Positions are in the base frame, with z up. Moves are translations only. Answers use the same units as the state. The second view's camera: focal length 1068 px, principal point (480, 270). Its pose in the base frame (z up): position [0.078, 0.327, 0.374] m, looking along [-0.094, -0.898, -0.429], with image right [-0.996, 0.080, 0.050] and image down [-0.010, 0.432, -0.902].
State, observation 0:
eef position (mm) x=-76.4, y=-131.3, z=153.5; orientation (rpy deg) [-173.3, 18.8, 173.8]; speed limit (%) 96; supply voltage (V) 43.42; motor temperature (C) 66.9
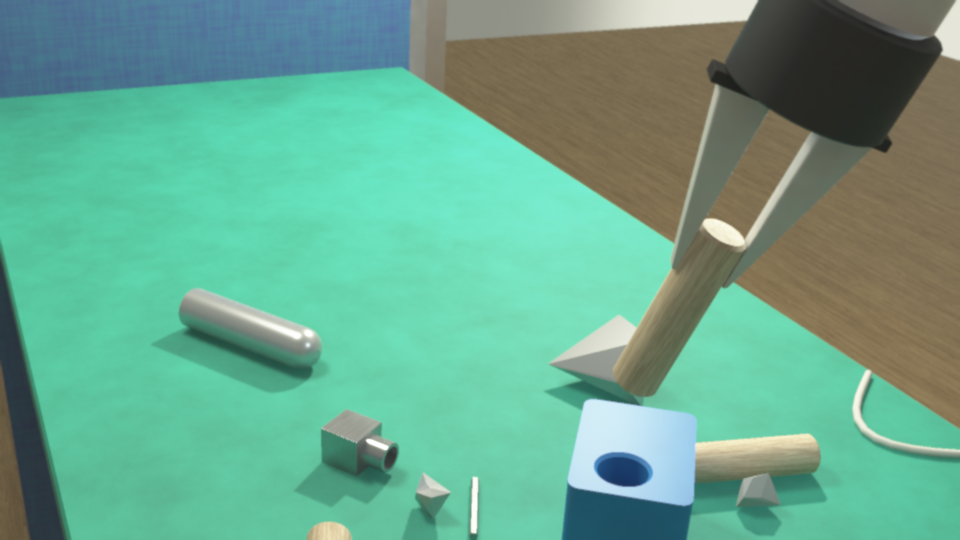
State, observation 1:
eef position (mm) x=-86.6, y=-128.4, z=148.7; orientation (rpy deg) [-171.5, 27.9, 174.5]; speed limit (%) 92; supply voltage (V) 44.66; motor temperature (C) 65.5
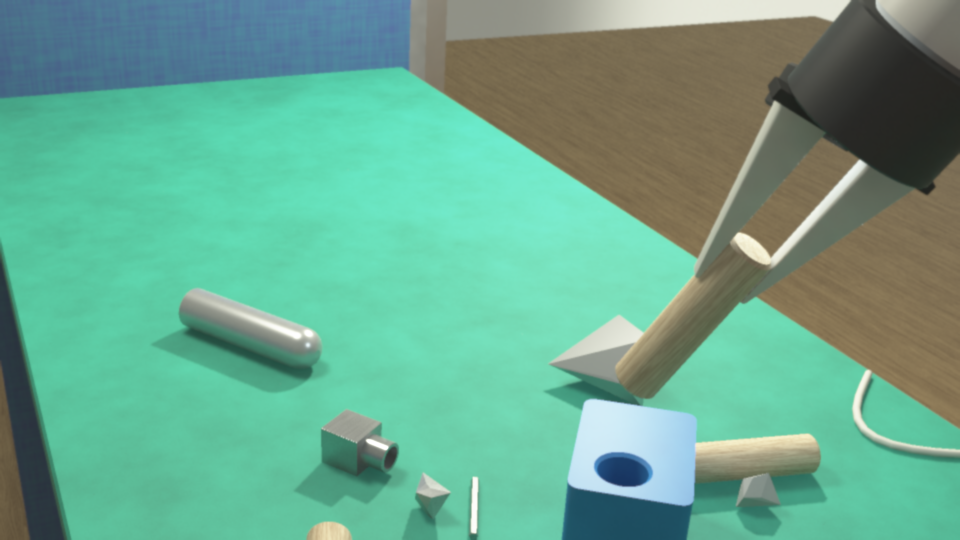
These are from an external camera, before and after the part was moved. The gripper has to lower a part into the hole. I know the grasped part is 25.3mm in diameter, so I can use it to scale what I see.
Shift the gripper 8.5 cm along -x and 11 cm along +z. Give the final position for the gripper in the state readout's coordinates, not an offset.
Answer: x=-171.6, y=-128.4, z=258.7
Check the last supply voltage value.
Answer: 44.66 V
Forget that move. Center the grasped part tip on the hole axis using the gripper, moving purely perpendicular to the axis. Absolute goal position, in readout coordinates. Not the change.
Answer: x=-87.3, y=-128.3, z=148.7
